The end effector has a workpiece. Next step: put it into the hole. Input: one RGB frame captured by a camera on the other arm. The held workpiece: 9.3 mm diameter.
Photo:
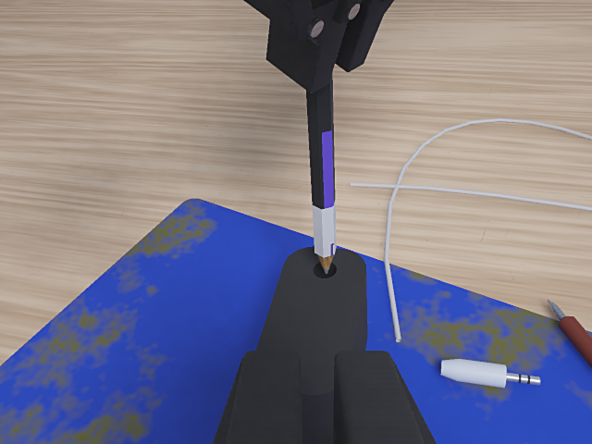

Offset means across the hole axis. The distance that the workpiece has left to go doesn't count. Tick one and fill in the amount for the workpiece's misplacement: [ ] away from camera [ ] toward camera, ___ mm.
Toward camera, 2 mm

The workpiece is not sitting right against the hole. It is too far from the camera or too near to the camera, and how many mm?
Too near to the camera, by 2 mm.

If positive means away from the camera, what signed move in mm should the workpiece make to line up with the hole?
+2 mm

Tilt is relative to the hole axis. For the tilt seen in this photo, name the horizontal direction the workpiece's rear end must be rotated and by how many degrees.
Left, 2°

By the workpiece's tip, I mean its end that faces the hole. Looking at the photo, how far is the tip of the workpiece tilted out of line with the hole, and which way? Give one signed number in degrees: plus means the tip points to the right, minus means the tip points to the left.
-2°

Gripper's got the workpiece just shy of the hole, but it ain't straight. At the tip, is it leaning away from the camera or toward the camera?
Toward
